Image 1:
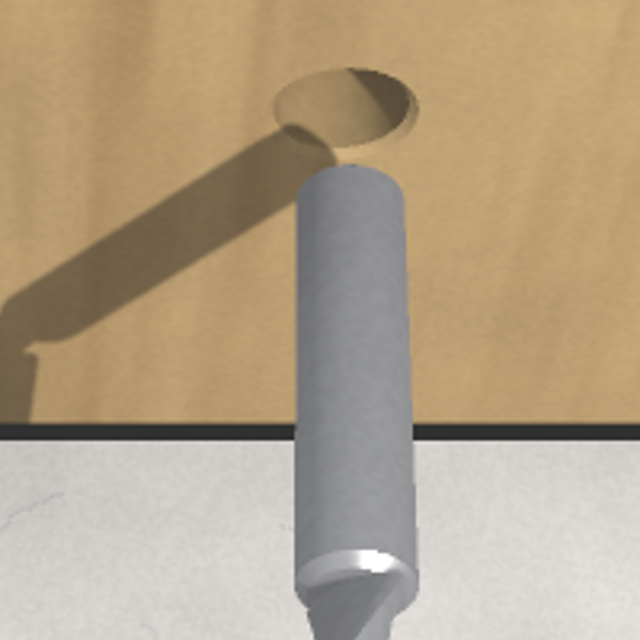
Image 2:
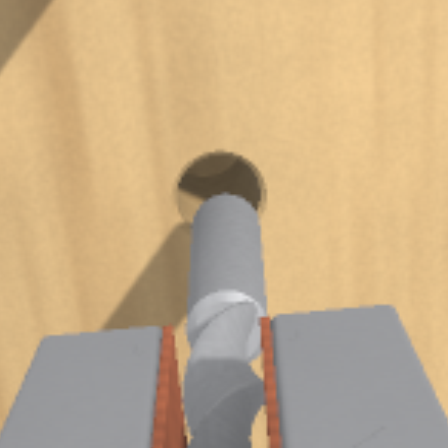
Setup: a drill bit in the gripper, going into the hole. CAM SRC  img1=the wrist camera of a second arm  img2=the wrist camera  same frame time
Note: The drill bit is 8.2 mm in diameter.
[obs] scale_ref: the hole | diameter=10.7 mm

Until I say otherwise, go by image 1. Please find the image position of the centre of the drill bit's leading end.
[350, 194]
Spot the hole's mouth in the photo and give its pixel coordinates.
[341, 115]
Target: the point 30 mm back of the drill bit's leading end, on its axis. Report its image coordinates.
[355, 520]
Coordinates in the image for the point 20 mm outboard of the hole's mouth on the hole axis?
[362, 336]
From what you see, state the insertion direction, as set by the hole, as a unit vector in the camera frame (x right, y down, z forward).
[-0.01, -0.77, 0.64]
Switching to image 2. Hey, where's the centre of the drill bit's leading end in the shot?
[226, 226]
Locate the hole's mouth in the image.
[219, 198]
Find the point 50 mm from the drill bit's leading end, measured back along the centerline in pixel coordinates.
[228, 389]
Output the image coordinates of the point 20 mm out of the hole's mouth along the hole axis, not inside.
[235, 270]
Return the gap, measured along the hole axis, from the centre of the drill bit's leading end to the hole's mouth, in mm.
7 mm
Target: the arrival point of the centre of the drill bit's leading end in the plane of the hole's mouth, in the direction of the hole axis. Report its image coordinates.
[220, 202]
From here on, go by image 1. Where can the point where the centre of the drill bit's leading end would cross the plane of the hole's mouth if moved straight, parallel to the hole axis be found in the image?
[343, 118]
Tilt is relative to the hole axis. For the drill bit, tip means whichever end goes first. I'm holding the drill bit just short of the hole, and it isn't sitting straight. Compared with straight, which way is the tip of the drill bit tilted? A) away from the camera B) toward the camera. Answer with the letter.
A
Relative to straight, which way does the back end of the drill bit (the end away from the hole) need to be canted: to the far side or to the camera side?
Far side
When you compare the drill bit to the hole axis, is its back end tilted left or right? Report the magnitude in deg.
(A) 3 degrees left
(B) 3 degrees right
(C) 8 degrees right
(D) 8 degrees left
A
